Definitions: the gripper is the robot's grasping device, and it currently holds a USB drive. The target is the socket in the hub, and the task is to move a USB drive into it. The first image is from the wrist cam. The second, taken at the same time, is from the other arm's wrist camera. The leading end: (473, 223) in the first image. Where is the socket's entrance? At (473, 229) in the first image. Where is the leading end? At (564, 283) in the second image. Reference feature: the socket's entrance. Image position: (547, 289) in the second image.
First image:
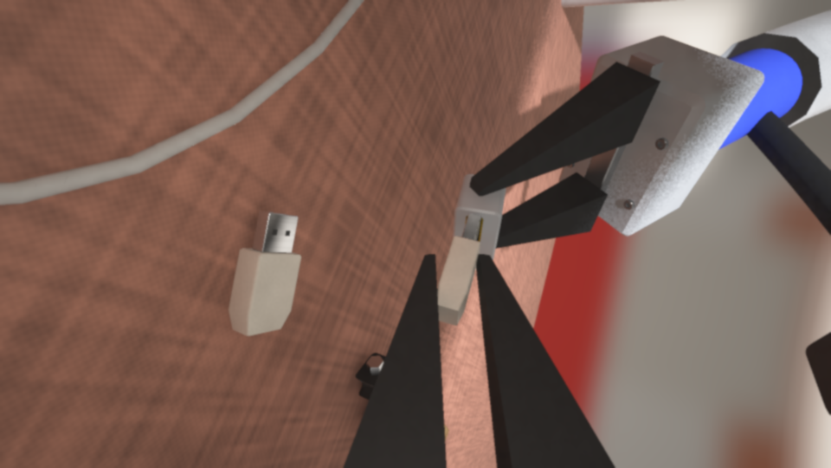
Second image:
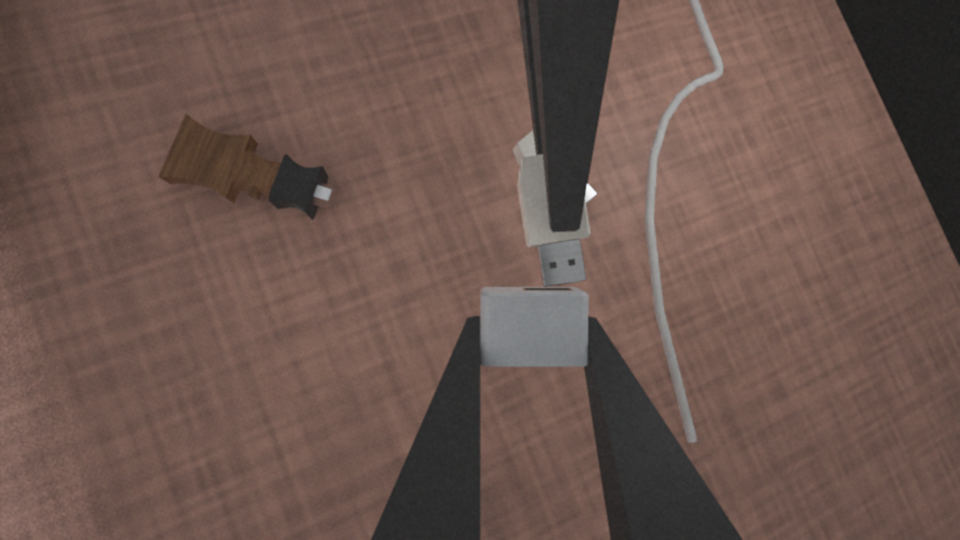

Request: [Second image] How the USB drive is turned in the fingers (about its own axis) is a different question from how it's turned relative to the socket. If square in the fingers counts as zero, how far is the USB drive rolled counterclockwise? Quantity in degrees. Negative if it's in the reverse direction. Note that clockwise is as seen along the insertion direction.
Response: 3
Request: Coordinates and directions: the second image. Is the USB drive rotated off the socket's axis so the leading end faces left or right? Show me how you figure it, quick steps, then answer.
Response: Leading end at (564, 283)
10 mm back along its center line: (558, 249)
If it were straight, that would be at (564, 248)
The difference has a component of 5.8 px left
At about 3.57 px/mm, that's 5.8 / 3.57 = 1.6 mm
Its back end leans asin(1.6 / 10) = 9° that way, so its leading end points right
So: Right
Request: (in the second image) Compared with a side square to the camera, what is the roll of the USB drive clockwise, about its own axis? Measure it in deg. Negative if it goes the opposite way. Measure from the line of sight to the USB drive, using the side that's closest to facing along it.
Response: -9
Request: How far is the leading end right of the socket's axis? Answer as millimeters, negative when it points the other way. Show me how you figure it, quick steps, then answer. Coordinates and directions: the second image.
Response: Leading end at (564, 283), socket at (547, 289)
Gap along the axis ≈ 1.6 mm
Pushed straight in, it lands at (564, 289)
Its miss has a component of 16.5 px right
Scale that way ≈ 3.55 px/mm
Offset = 16.5 / 3.55 = 4.6 mm
So: 4.6
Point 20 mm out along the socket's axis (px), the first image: (464, 271)
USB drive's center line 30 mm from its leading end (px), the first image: (452, 297)
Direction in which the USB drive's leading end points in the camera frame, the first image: [0.31, -0.81, 0.50]
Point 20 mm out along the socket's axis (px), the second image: (548, 218)
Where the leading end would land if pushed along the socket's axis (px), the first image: (474, 220)
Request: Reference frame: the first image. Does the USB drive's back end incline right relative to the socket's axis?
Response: No
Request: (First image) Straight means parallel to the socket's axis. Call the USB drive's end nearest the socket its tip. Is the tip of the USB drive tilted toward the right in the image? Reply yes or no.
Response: yes
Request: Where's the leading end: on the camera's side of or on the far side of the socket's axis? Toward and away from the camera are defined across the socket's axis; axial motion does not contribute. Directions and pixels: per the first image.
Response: Camera's side
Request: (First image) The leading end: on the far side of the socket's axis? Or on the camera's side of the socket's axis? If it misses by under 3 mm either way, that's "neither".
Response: Camera's side
